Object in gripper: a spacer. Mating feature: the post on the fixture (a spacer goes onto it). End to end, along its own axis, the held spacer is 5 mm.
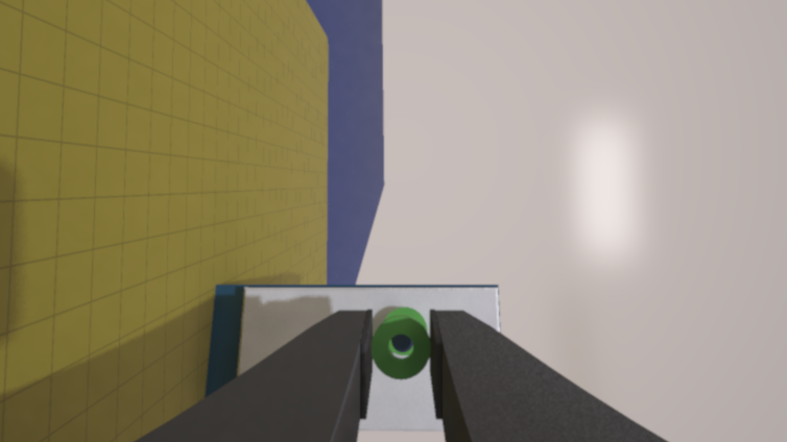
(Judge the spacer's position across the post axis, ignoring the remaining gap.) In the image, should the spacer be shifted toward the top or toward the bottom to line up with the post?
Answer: Toward the top
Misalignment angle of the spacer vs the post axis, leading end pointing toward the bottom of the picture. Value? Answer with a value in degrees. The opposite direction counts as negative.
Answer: -3
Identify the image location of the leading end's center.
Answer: (401,344)
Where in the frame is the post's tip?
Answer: (402,340)
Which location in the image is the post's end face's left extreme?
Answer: (393,340)
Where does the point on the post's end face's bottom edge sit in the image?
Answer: (402,350)
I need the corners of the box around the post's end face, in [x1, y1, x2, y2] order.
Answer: [394, 331, 411, 349]
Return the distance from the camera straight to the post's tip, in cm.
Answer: 15.2 cm
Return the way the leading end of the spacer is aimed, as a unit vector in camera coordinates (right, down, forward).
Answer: [0.03, 0.23, 0.97]
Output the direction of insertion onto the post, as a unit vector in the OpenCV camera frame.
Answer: [0.02, 0.27, 0.96]
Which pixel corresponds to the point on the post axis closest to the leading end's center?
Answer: (402,341)
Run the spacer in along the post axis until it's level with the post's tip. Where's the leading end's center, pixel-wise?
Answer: (401,343)
